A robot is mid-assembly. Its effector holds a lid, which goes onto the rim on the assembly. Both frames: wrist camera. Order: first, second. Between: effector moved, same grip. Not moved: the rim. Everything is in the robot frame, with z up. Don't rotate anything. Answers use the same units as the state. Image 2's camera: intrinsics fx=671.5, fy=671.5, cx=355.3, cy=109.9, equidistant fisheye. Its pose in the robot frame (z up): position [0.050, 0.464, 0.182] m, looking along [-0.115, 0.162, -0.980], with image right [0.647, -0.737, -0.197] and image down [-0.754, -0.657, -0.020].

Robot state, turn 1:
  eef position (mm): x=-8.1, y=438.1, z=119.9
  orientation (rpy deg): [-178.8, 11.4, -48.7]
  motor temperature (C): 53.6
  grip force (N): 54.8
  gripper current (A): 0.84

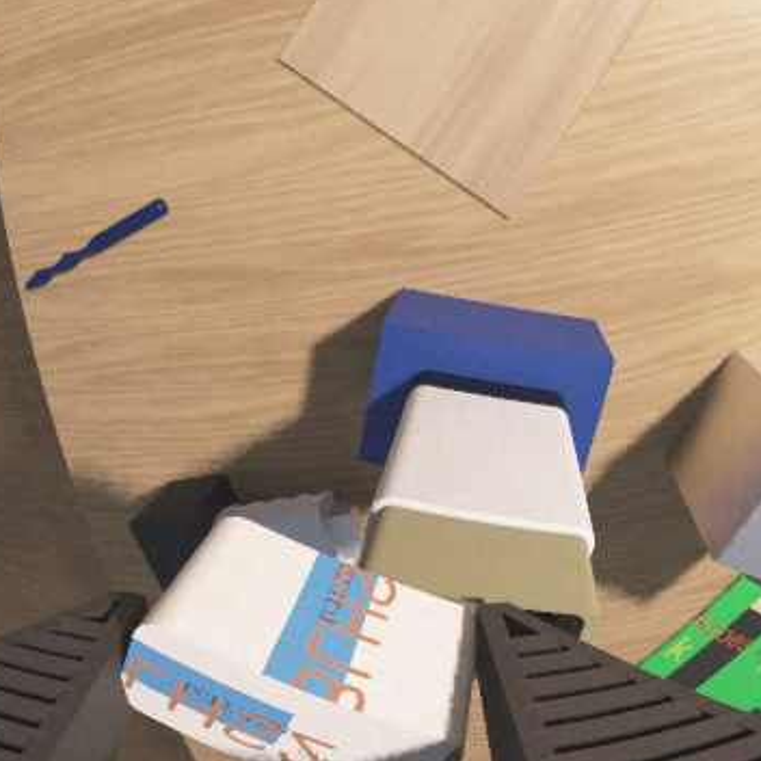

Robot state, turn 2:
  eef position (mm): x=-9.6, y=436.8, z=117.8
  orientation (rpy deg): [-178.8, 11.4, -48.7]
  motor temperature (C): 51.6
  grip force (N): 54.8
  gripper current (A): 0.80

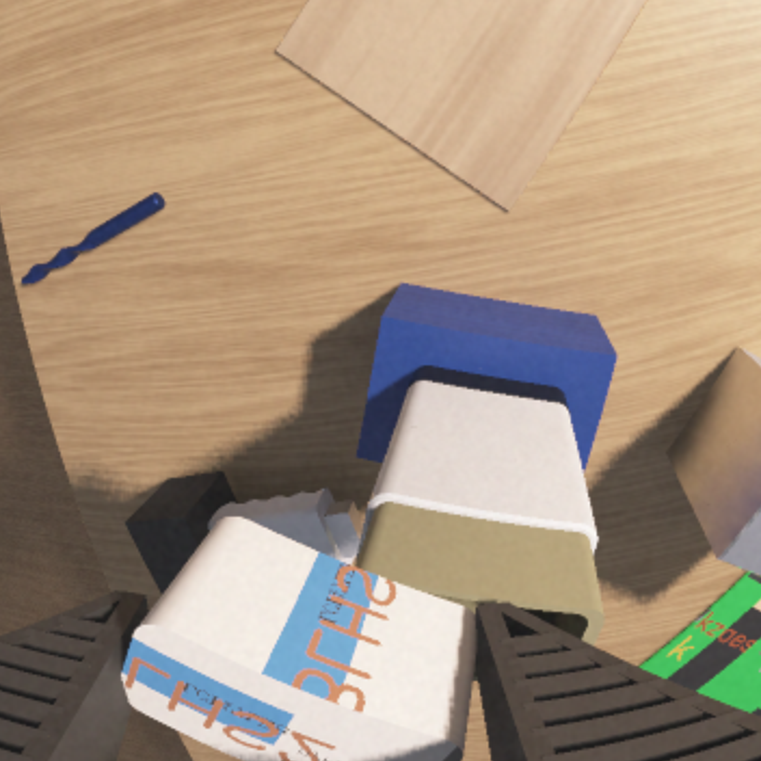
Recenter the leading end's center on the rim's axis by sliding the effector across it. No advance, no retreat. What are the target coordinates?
x=-0.5, y=420.8, z=117.8
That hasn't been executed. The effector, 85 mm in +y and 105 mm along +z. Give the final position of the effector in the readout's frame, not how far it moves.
x=-9.6, y=521.8, z=222.8
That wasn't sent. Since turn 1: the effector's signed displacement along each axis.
x=-1.5, y=-1.3, z=-2.1
